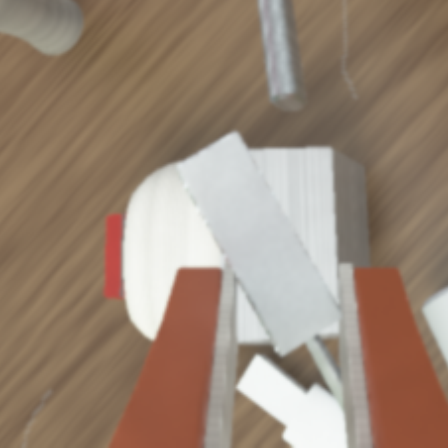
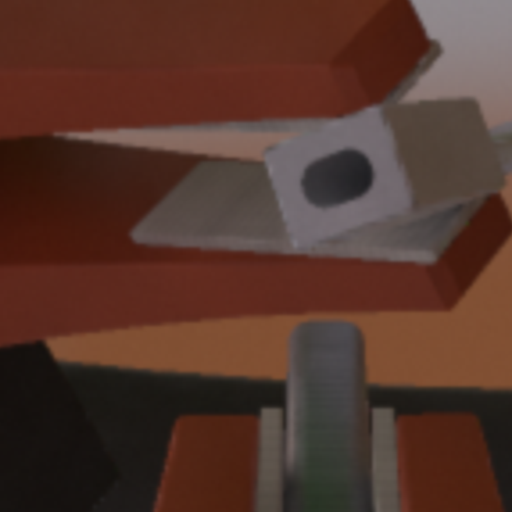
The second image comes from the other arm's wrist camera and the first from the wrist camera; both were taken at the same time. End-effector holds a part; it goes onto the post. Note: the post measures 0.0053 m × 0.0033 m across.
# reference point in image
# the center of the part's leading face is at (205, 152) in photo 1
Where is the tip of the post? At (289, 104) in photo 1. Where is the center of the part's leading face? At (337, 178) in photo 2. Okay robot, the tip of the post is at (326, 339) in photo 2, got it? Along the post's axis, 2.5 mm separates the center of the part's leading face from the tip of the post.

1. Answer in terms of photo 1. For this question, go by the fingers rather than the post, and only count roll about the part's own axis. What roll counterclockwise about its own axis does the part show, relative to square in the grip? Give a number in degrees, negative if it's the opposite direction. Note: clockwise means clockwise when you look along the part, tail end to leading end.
-5

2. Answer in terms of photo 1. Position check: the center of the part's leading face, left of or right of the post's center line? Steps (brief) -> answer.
Leading end at (205, 152), post at (289, 104)
Gap along the axis ≈ 2.5 mm
Pushed straight on, it lands at (203, 130)
Its miss has a component of 87.5 px left
Scale that way ≈ 9.06 px/mm
Offset = 87.5 / 9.06 = 9.7 mm
Answer: left

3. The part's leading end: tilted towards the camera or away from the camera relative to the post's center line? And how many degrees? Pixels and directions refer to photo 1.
towards, 14 degrees

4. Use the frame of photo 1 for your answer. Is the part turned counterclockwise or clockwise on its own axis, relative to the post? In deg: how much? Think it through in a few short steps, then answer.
Across its leading end, its midline runs from (175, 170) to (235, 135)
Matched to the post, that would run from (178, 169) to (233, 134)
So it's rolled about 23° clockwise
Answer: clockwise, 23 degrees

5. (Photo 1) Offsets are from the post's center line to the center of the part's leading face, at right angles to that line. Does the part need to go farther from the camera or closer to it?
Closer to the camera, by 5.0 mm.

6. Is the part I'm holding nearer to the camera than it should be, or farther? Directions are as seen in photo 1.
It's farther than it should be.

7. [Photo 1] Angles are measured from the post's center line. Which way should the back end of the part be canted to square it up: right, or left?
It should be canted left.

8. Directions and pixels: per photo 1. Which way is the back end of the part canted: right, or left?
It's canted right.
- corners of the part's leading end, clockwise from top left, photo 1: (174, 166), (237, 129), (234, 139), (176, 173)
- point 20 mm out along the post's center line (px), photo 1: (314, 292)
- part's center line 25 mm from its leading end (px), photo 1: (323, 357)
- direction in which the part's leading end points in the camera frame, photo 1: [-0.51, -0.83, 0.21]
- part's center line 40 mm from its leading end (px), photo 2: (500, 149)
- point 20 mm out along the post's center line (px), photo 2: (325, 225)
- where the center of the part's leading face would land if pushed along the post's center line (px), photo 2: (337, 192)

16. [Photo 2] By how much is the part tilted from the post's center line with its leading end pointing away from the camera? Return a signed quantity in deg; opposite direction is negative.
-18

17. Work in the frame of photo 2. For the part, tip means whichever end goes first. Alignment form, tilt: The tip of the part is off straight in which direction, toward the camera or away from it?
The tip is off straight by 18° toward the camera.

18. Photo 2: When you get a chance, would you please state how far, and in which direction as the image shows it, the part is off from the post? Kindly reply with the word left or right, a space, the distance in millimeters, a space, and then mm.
right 0.9 mm

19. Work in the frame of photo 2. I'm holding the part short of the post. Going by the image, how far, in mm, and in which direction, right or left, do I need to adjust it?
0.9 mm, left
